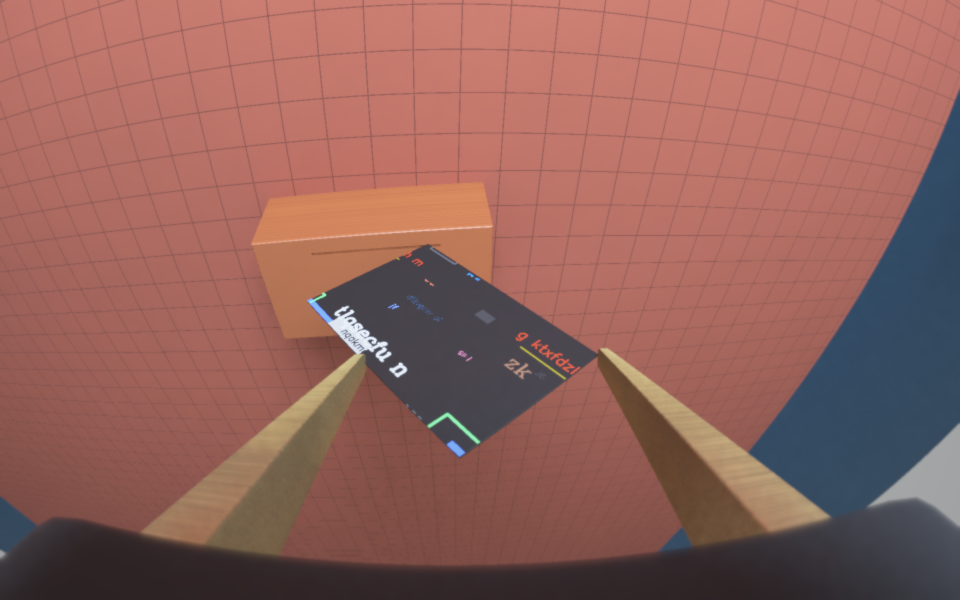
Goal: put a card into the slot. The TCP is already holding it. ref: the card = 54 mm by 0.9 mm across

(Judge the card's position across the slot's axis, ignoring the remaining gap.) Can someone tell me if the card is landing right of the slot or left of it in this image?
It's landing left of it.
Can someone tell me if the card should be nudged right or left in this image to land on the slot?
It should be nudged right.
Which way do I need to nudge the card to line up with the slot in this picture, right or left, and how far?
Right, 1.1 mm
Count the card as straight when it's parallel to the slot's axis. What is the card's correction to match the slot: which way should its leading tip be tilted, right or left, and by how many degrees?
Right, 33 degrees
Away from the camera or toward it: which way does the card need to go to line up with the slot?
away
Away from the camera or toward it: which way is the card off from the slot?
toward
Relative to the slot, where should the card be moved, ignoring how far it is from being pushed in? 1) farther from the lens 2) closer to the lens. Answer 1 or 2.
1
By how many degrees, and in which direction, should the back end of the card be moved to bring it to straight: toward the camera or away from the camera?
14°, away from the camera
